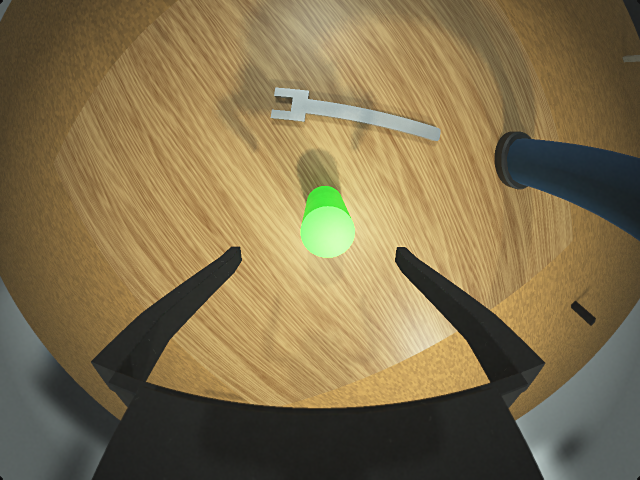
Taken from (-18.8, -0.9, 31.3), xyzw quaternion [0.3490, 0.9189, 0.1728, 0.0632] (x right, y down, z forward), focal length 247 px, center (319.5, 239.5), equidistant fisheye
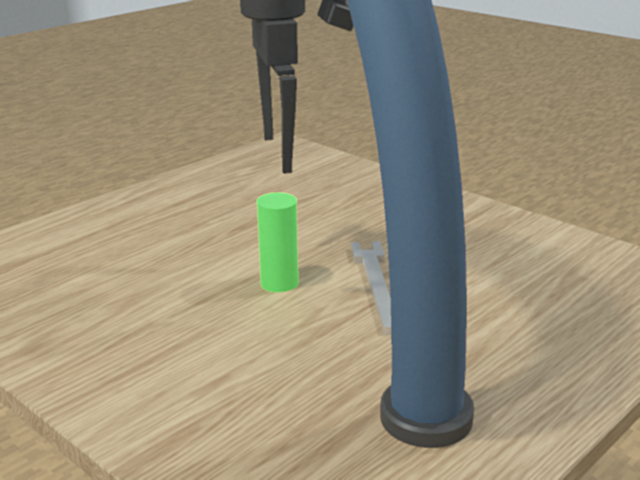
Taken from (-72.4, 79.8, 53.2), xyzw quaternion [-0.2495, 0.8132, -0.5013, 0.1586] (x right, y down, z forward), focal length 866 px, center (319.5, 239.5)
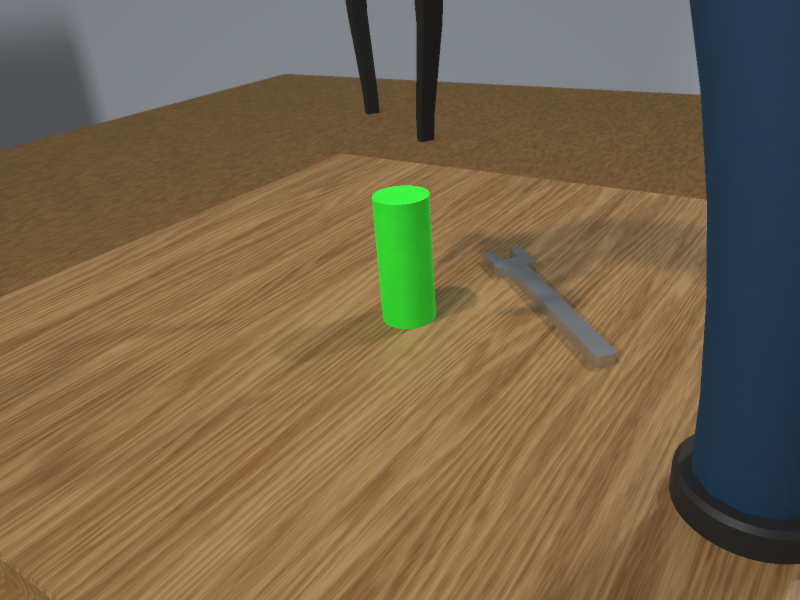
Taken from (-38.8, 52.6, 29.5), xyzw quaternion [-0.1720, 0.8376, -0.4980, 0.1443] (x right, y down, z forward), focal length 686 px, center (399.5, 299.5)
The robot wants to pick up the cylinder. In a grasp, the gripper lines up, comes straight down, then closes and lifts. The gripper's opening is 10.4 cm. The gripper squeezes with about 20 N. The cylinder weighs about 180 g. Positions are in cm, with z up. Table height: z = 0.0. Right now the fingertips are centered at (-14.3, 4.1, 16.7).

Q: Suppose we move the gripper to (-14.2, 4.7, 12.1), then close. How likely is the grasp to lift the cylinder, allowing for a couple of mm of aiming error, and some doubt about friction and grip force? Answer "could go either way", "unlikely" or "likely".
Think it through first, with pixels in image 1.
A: Open fingertips: (261, 236) and (383, 236)
Their height above the table: 12.1 cm
Way in: clear.
Between the pads: nothing. They close 0.8 cm short of it.
Answer: unlikely

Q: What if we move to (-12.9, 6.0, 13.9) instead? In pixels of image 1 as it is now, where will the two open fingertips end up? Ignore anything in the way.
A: (256, 266) and (385, 267)

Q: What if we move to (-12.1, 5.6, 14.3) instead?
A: (246, 270) and (376, 271)

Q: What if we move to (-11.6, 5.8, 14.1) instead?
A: (245, 275) and (371, 275)

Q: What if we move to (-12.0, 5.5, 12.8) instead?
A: (249, 262) and (370, 262)

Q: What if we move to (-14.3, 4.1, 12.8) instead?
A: (254, 234) and (382, 234)

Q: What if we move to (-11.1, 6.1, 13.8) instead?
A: (244, 278) and (367, 279)

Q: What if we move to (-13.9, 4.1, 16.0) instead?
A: (240, 253) and (388, 253)

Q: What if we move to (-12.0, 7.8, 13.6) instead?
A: (266, 284) and (387, 284)
